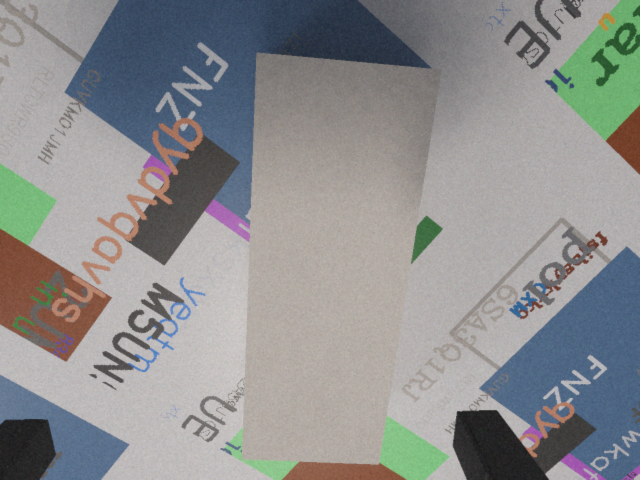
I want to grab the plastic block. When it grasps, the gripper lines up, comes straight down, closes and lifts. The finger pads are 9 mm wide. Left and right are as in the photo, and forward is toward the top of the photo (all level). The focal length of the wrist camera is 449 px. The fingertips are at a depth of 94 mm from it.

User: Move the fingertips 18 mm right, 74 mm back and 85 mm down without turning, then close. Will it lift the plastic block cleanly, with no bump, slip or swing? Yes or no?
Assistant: No
